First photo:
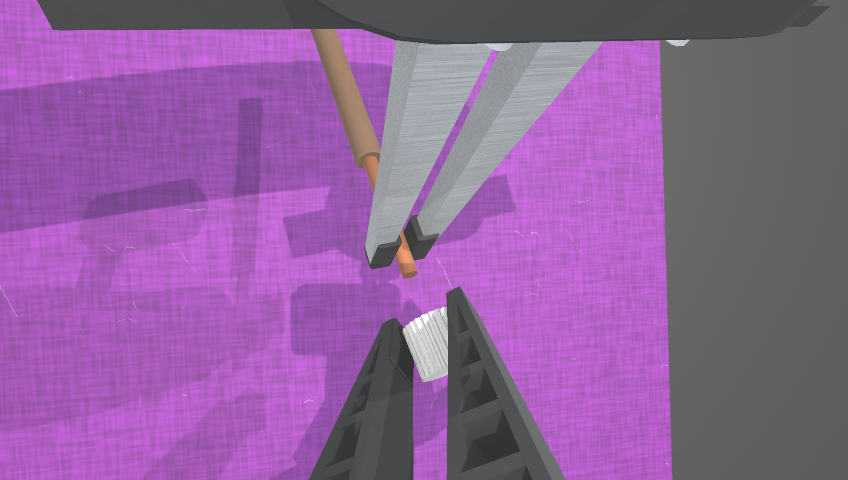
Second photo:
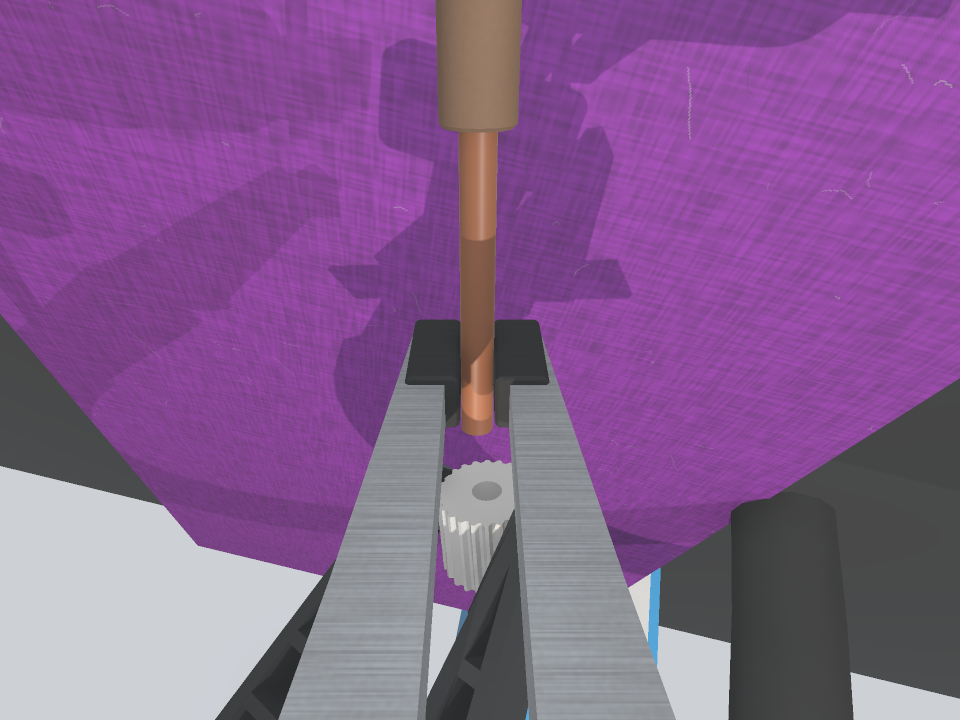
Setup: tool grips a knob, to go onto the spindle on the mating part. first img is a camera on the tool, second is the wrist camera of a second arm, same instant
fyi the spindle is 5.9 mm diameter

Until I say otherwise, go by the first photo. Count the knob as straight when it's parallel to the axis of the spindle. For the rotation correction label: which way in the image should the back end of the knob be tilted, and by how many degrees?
Left, 4°

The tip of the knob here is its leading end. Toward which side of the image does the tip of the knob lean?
Left

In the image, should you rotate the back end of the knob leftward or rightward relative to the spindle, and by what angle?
Leftward, 4°

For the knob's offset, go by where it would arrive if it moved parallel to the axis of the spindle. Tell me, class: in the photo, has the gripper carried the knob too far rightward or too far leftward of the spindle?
It has carried it too far rightward.

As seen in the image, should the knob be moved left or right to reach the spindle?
Left

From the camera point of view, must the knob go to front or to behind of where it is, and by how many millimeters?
To front, 2.9 mm

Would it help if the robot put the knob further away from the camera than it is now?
No

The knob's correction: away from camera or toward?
Toward the camera.
